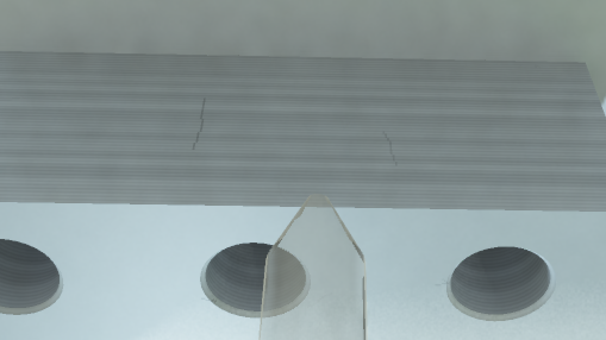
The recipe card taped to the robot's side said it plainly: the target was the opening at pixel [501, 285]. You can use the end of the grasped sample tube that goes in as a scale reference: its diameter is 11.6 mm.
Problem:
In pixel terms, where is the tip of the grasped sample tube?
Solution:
[317, 202]
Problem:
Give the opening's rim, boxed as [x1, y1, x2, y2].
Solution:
[450, 250, 551, 318]
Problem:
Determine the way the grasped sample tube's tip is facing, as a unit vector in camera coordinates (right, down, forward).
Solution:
[0.00, -0.55, 0.84]
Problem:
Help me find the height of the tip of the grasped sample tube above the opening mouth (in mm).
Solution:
2.4
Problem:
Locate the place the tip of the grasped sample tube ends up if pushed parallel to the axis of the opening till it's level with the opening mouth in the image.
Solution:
[318, 188]
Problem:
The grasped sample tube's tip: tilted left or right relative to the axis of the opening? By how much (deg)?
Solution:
1° right
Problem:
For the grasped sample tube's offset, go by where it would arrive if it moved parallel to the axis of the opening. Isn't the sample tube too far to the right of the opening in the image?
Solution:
No
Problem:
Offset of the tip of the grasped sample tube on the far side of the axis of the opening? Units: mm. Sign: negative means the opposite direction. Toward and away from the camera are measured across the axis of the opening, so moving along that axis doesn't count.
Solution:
-20.6
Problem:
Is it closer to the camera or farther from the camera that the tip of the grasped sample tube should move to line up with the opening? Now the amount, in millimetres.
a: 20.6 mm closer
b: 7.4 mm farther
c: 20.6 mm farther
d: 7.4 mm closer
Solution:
c
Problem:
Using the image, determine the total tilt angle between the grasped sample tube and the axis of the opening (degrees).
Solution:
1
